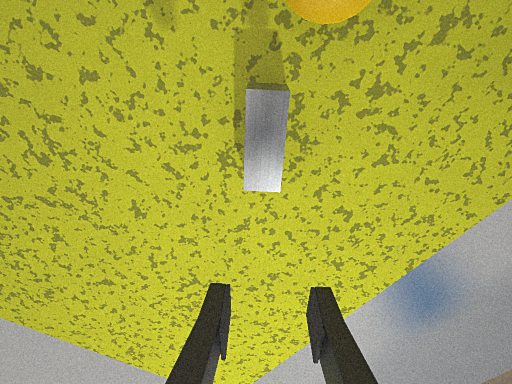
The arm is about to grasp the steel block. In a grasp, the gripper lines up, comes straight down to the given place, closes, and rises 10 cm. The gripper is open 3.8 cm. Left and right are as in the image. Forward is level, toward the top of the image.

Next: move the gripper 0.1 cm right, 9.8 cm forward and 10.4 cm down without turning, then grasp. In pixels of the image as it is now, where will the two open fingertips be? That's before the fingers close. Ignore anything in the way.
(242, 62) and (300, 63)

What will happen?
The fingers miss it, and close on air.

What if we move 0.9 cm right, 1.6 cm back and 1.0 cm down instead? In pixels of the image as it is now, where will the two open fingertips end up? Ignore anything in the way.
(250, 302) and (318, 304)

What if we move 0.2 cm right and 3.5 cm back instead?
(237, 340) and (305, 343)

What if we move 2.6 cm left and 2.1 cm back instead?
(183, 322) and (254, 325)
